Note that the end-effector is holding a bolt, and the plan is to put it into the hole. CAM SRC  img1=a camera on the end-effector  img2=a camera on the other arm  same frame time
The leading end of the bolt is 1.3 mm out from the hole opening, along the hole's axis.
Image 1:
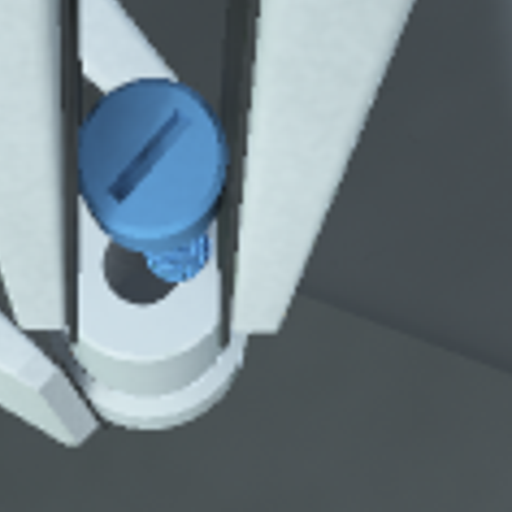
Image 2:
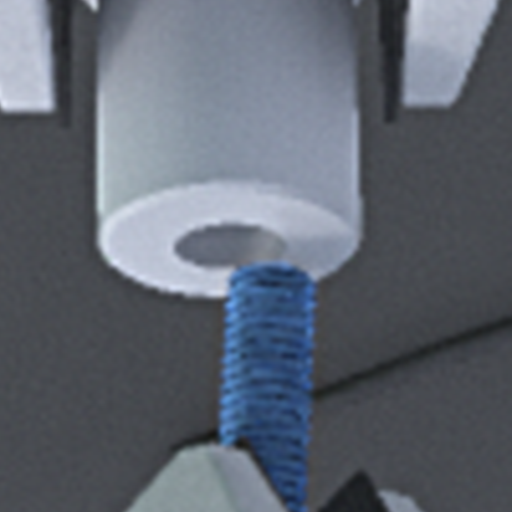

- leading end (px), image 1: [177, 250]
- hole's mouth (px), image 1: [142, 264]
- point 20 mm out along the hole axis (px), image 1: [134, 185]
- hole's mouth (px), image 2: [229, 247]
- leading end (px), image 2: [271, 280]
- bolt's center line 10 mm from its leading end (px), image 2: [263, 452]
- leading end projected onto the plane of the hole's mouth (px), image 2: [271, 257]
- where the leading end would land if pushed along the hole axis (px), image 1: [177, 254]

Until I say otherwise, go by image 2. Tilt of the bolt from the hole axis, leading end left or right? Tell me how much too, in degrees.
right, 3.6°

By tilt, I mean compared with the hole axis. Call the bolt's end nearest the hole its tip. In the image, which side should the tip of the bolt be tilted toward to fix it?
Left

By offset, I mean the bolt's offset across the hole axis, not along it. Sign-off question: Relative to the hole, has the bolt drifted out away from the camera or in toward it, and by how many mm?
Out away from the camera, 1.5 mm

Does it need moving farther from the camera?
No.

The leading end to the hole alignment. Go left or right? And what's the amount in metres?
left, 0.0023 m

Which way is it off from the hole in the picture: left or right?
Right

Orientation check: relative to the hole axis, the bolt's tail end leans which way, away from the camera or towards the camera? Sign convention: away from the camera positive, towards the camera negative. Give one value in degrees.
-1.5
